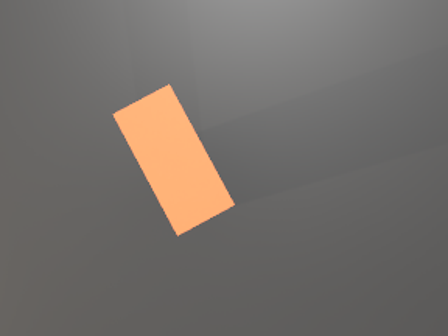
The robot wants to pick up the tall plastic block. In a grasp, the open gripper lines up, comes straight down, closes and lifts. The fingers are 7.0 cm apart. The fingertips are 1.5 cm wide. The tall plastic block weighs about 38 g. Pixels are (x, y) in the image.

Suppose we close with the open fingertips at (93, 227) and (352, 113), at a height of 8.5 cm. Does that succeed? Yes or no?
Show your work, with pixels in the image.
Way in: clear.
The fingers overlap it by 3.0 cm from their tips.
Width at the pads: 1.6 cm
Once gripped, the pads press on it head-on.
Weight: about 38 g
Center of mass: (176, 173), 0.5 cm horizontally from the middle of where it's gripped
The pads can hold that.
Answer: Yes
